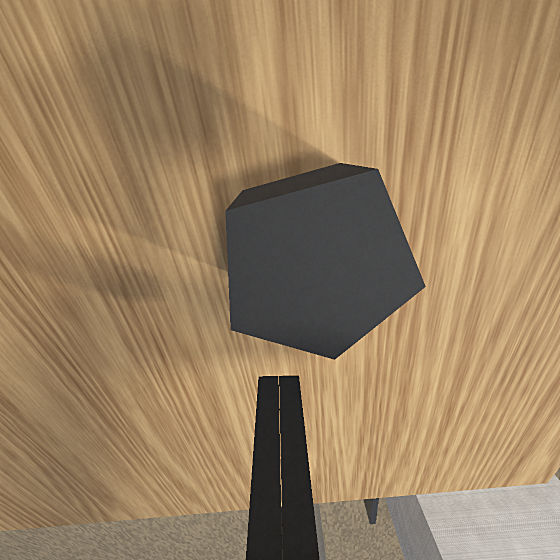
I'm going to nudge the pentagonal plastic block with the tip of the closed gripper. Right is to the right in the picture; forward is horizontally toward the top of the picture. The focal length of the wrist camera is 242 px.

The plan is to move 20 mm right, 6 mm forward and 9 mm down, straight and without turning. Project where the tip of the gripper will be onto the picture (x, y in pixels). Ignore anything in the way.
(322, 358)

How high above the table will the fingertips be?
27 mm

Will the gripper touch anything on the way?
No.

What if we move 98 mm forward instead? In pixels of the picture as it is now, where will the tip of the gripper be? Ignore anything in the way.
(278, 118)

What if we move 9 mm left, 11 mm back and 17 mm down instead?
(261, 369)

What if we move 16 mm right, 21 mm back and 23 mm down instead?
(306, 373)

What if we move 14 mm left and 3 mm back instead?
(248, 388)

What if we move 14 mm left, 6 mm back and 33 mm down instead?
(253, 342)

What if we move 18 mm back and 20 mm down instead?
(278, 374)

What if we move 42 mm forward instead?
(278, 304)
